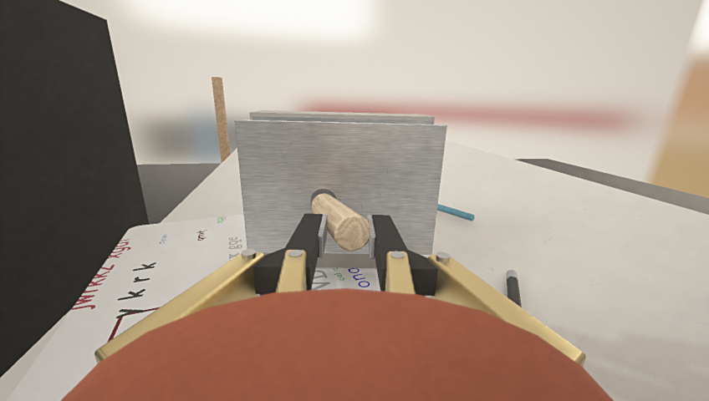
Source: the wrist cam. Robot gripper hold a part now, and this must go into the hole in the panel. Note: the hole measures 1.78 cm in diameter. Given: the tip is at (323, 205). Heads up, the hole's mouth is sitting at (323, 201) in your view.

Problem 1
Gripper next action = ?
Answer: Tilt the part's back end 11° left and 13° away from the camera, pivoting on its tip. Shift the part 0.7 mm left and 1.2 mm towards the camera. Then slide it straight in.
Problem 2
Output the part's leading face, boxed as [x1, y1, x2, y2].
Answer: [312, 194, 334, 216]
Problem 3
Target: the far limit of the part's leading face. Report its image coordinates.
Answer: (321, 216)
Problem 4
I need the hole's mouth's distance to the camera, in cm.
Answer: 20.4 cm
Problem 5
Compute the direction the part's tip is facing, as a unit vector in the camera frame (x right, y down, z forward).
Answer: [-0.26, -0.14, 0.95]
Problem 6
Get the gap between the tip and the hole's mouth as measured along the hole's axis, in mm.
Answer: 4.2 mm
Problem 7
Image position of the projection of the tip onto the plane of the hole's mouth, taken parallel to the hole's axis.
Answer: (324, 203)
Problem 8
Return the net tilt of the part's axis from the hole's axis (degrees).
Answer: 17°
